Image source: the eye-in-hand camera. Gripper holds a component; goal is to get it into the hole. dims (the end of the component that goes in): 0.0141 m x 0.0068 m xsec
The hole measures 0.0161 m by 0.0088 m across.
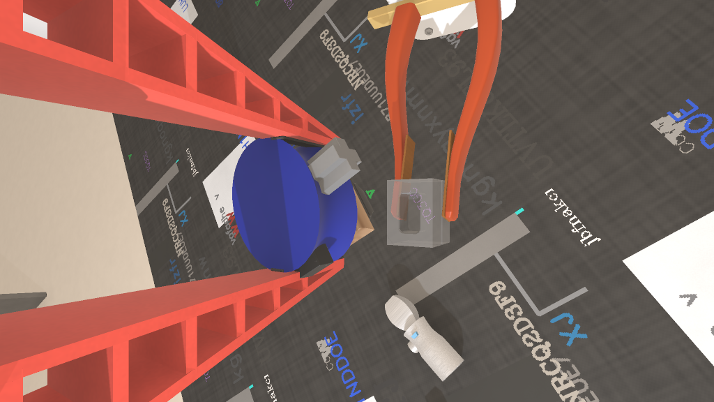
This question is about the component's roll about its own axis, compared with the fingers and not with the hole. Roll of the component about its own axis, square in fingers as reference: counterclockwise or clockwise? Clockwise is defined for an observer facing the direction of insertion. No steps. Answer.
Counterclockwise

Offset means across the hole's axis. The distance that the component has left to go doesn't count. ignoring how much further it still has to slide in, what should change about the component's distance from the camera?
make it closer

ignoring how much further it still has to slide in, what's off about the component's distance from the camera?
it's too far

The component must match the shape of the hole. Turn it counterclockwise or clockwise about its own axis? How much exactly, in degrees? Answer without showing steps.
Clockwise, 31°

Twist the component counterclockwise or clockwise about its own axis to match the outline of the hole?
Clockwise

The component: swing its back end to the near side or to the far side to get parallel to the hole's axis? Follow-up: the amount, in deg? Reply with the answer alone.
Near side, 2°

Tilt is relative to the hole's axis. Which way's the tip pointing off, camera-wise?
Toward the camera.

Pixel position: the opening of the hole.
[409, 212]

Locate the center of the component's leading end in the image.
[363, 203]

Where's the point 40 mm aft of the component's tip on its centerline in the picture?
[287, 203]

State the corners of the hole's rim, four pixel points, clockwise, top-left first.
[399, 192], [419, 192], [419, 233], [399, 232]

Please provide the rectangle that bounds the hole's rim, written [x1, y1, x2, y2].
[399, 192, 419, 233]

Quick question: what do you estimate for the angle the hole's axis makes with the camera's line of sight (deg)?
23°

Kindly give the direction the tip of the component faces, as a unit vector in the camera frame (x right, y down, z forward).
[0.55, 0.00, 0.83]

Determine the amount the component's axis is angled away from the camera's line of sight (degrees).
32°

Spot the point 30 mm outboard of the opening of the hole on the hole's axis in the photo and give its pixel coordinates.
[373, 214]

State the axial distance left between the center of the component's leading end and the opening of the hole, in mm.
18.8 mm

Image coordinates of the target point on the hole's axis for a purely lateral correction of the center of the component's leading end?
[388, 213]

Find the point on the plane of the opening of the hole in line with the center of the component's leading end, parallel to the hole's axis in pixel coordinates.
[386, 203]
